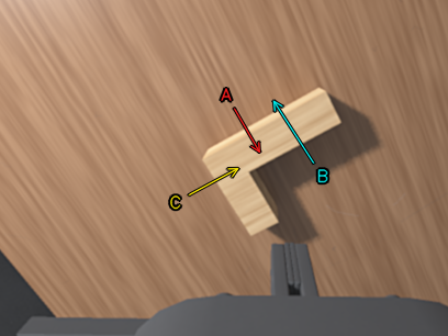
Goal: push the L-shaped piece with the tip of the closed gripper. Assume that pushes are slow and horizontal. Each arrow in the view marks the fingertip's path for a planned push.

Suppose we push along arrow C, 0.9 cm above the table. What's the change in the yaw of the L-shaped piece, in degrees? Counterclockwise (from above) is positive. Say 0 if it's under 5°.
0

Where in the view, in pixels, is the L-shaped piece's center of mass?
(263, 156)

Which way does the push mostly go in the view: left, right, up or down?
right
